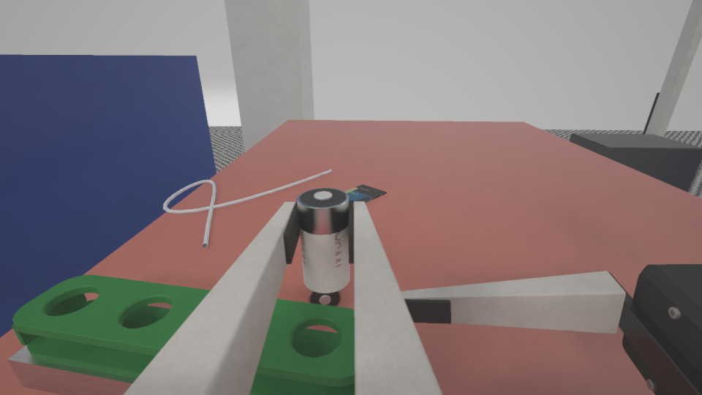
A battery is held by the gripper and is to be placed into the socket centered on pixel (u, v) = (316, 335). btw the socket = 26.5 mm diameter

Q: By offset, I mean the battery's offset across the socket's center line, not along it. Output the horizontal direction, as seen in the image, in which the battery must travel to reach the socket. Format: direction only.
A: left
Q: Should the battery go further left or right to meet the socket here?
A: left
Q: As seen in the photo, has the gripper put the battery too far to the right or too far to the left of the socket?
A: It has put it too far to the right.
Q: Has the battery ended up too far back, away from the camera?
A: Yes
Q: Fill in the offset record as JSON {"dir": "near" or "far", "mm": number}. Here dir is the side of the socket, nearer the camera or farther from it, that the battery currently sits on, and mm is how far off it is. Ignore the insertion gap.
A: {"dir": "far", "mm": 19.5}
